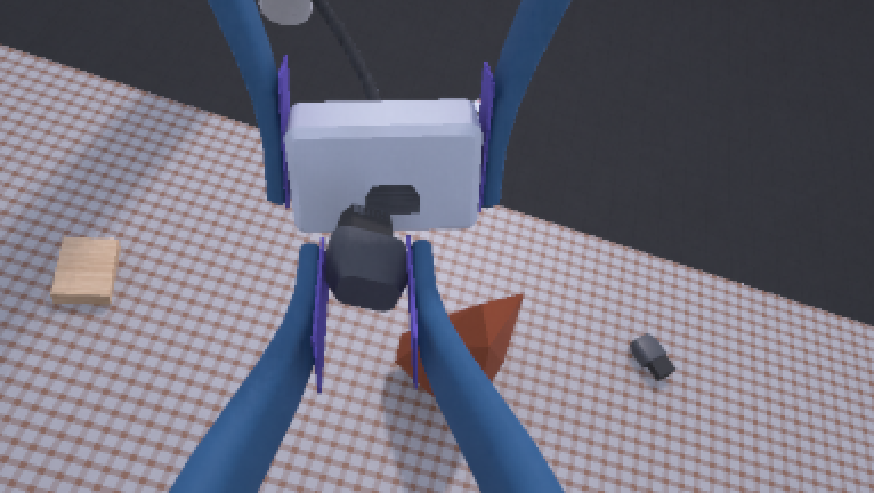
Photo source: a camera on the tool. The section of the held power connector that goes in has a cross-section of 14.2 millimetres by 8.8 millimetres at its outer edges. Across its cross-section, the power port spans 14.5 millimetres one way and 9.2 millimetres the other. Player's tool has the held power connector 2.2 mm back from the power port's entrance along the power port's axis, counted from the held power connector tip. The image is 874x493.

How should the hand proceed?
Roll the held power connector 20 deg counterclockwise, as seen from its back end. Shift the held power connector 7.1 mm right and 5.1 mm closer to the camera. Then push it straight in.
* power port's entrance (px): x=392, y=199
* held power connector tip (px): x=366, y=221
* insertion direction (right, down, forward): [-0.06, -0.61, 0.79]
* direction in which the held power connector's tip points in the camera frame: [-0.07, -0.62, 0.78]
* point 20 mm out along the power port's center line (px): x=394, y=244
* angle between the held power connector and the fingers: 1 deg
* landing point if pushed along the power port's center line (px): x=366, y=216
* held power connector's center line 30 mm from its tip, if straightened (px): x=365, y=293
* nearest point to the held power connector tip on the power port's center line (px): x=392, y=204
